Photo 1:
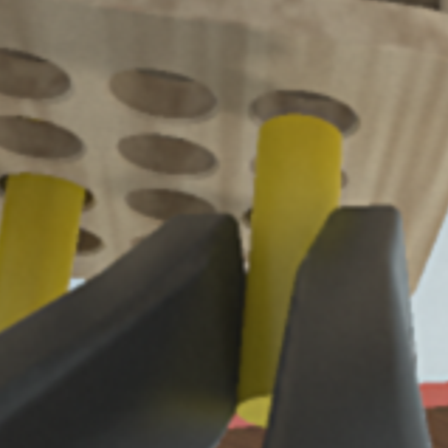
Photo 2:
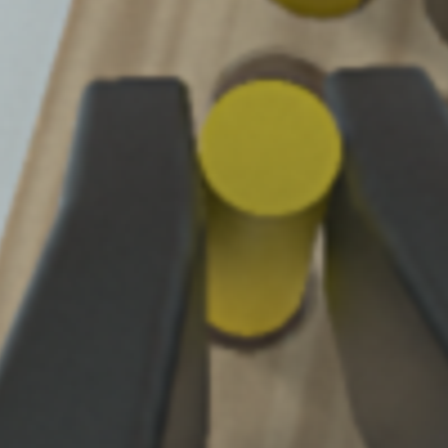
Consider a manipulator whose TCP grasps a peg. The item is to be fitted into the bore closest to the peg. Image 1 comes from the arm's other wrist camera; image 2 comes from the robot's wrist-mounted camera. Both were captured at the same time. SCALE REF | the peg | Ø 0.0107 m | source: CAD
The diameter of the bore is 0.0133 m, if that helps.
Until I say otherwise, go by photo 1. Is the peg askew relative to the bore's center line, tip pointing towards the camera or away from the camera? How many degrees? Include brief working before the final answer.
If it were straight, the peg would be seen about 63° from end-on
It's seen about 58° from end-on
Its rear end leans 63 - 58 = 5° towards the camera, so its tip points away from the camera
Final answer: away, 5°
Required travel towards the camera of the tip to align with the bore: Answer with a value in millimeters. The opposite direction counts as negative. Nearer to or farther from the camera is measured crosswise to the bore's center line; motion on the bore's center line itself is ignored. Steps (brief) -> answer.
Photo 1: tip at (300, 137), bore at (304, 117)
Photo 2: tip at (246, 277), bore at (242, 280)
Let g be the gap along the axis, d the offset away from photo 1's camera, and s the offset to the right in photo 1
s ≈ -0.2 mm
In photo 1 it looks 2.6 mm out along the axis: 0.89 g + 0.46 d = 2.6
In photo 2 it looks 0.4 mm out along the axis: 0.35 g + 0.93 d - 0.06 s = 0.4
Solving: g = 3.4 mm, d = -0.8 mm
Final answer: -0.8
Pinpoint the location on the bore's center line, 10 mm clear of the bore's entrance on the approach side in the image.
(296, 187)
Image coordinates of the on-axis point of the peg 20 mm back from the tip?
(292, 277)
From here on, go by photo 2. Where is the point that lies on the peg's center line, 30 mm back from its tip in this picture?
(264, 178)
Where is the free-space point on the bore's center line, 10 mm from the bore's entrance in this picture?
(254, 242)
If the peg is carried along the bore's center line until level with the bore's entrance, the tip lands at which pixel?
(242, 290)
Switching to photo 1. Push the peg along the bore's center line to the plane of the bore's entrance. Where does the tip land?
(302, 114)
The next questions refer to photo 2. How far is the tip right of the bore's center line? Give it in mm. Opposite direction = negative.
0.3
